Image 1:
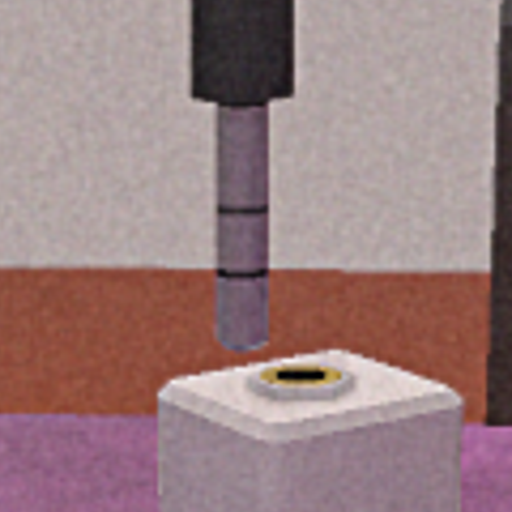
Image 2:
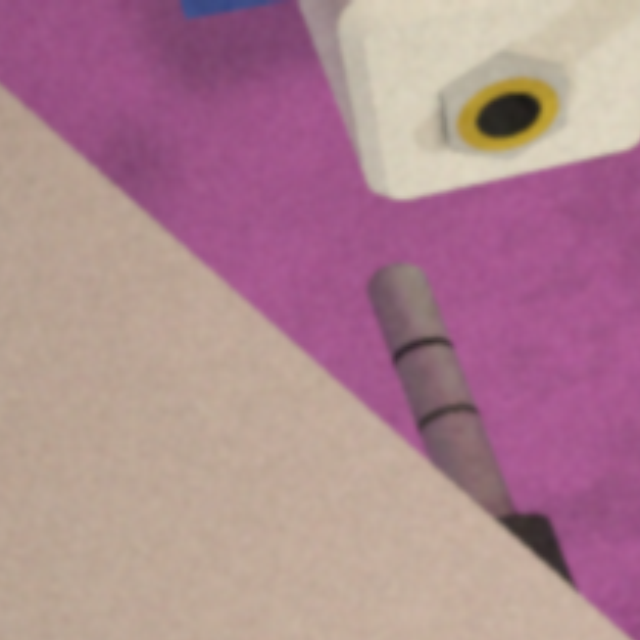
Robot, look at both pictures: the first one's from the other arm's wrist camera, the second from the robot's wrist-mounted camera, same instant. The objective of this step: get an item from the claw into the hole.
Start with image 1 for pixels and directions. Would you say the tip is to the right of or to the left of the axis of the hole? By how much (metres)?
left, 0.0072 m
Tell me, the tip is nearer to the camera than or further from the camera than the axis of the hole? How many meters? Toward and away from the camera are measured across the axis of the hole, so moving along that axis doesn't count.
nearer, 0.0164 m
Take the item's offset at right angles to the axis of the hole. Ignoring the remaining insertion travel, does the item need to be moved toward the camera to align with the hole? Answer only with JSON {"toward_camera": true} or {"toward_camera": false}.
{"toward_camera": false}
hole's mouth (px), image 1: (300, 375)
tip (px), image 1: (242, 346)
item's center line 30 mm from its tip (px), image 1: (241, 95)
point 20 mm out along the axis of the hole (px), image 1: (301, 221)
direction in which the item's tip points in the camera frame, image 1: [0.03, 0.95, 0.32]
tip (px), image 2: (393, 275)
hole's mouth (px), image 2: (508, 115)
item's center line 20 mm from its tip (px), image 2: (459, 450)
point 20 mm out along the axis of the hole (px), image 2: (579, 292)
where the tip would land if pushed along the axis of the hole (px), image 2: (367, 206)
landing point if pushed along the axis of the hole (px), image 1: (243, 411)
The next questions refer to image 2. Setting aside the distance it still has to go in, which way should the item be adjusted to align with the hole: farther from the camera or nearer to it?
Nearer
